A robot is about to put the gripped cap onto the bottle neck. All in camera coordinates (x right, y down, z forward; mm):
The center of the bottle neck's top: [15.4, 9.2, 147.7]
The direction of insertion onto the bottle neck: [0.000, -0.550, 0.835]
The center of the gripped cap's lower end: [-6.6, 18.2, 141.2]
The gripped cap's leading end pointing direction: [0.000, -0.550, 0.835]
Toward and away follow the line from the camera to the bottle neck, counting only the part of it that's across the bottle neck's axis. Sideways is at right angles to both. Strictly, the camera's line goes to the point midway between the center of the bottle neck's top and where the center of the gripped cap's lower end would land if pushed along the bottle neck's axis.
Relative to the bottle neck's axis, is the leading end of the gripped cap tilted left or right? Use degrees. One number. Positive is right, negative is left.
0
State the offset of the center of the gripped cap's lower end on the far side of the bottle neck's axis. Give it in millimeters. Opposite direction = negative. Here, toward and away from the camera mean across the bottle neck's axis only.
2.8
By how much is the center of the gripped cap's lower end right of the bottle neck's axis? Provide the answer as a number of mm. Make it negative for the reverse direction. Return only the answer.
-22.1
